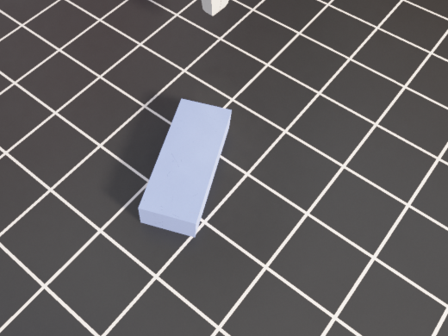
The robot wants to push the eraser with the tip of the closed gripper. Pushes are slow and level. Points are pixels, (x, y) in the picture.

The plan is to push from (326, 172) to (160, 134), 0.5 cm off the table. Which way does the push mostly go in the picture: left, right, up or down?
left

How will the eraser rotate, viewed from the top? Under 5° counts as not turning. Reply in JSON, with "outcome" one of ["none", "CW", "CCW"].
{"outcome": "CCW"}
